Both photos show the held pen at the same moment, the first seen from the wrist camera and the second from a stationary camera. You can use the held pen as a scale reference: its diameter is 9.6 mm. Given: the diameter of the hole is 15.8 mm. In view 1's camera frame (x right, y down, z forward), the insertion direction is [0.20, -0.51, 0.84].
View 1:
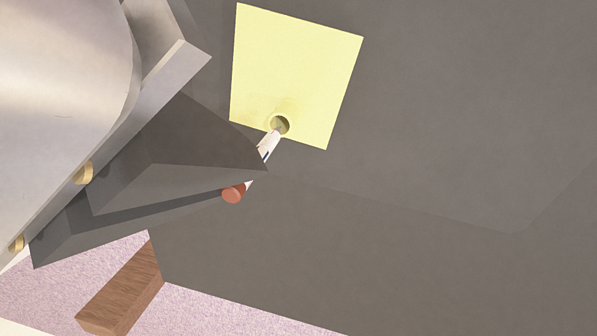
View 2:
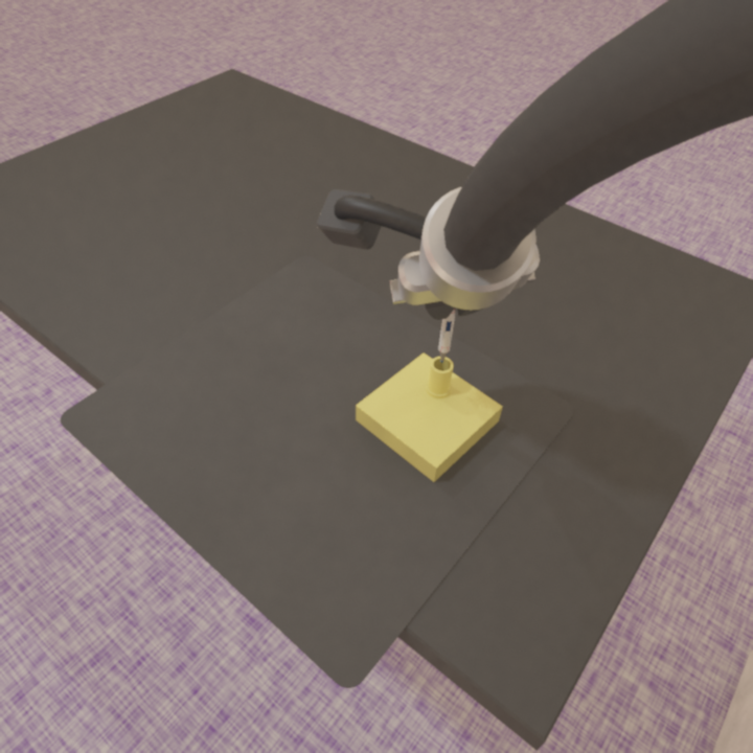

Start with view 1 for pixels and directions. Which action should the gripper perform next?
It's lined up and straight, so slide it straight in.
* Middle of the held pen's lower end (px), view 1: (280, 126)
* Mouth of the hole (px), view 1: (279, 125)
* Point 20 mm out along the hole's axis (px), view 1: (271, 135)
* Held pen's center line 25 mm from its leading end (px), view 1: (270, 140)
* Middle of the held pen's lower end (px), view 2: (441, 363)
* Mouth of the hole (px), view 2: (442, 364)
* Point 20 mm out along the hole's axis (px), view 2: (444, 348)
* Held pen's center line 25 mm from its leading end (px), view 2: (444, 343)
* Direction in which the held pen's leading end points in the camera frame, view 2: [-0.02, 0.66, 0.75]
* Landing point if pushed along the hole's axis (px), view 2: (441, 363)
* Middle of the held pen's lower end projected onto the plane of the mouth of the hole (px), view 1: (280, 126)
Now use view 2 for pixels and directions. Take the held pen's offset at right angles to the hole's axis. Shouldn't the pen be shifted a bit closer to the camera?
Yes
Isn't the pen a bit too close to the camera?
No
